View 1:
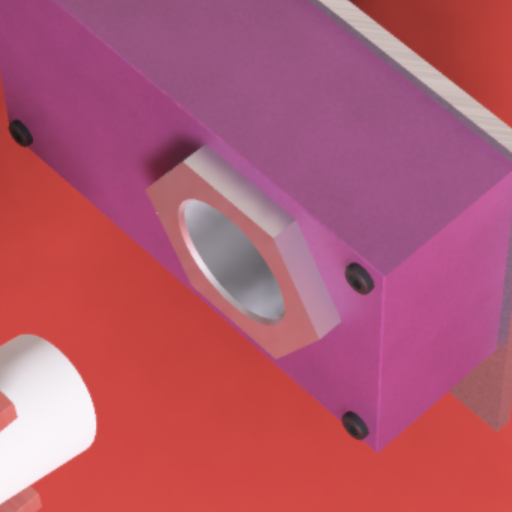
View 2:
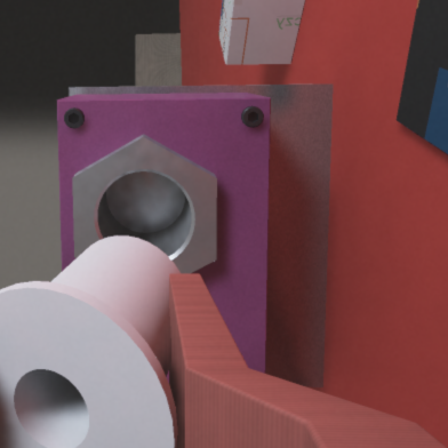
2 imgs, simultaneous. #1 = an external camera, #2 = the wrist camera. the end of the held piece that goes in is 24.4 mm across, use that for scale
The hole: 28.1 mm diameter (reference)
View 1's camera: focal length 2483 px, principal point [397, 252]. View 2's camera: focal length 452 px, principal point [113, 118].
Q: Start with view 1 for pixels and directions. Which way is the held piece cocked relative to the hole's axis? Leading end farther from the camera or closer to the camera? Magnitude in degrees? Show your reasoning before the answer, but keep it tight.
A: If it were straight, the held piece would be seen about 73° from end-on
It's seen about 60° from end-on
Its back end leans 73 - 60 = 13° closer to the camera, so its leading end points farther from the camera
=> Farther, 13°
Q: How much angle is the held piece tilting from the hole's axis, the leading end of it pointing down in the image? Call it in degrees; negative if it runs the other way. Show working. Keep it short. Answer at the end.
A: Leading end at [50, 393]
10 mm back along its center line: [9, 418]
If it were straight, that would be at [9, 426]
The difference has a component of 6.0 px up in the image
At about 5.47 px/mm, that's 6.0 / 5.47 = 1.1 mm
Its back end leans asin(1.1 / 10) = 6° that way, so its leading end points down in the image
=> 6
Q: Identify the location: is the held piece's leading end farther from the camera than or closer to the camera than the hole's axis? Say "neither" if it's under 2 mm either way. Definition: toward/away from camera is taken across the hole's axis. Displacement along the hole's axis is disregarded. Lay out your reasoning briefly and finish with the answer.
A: View 1: leading end at [50, 393], hole at [230, 263]
View 2: leading end at [128, 295], hole at [144, 218]
Let g be the gap along the axis, d the offset away from view 1's camera, and s the offset downward in view 1
s ≈ -2.0 mm
In view 1 it looks 41.0 mm out along the axis: 0.93 g + 0.37 d = 41.0
In view 2 it looks -2.2 mm across the axis (right is positive): 0.92 d + 0.39 s = -2.2
Solving: g = 44.7 mm, d = -1.5 mm
=> neither
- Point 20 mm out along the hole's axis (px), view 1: [154, 324]
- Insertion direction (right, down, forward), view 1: [0.70, -0.58, 0.42]
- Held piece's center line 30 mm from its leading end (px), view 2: [60, 395]
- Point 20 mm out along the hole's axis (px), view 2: [142, 244]
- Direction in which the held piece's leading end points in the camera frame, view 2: [0.34, -0.09, 0.94]
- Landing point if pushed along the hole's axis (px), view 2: [136, 222]
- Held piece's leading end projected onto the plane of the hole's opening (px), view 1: [226, 253]
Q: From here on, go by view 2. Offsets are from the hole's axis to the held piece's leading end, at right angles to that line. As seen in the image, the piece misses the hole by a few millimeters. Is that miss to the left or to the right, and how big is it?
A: To the left, 2.2 mm
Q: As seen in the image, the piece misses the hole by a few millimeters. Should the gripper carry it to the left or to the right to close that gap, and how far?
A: To the right, 2.2 mm
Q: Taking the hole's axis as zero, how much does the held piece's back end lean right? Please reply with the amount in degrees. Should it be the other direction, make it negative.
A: -15
